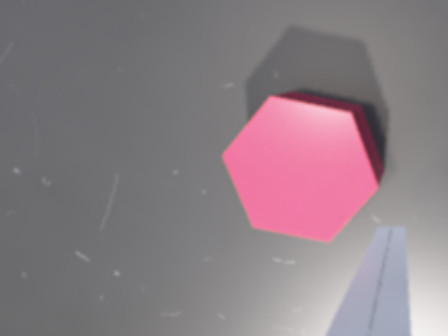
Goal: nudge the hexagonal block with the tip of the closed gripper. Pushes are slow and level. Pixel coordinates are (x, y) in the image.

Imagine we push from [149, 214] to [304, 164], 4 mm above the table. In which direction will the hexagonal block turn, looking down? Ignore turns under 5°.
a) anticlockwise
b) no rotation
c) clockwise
b
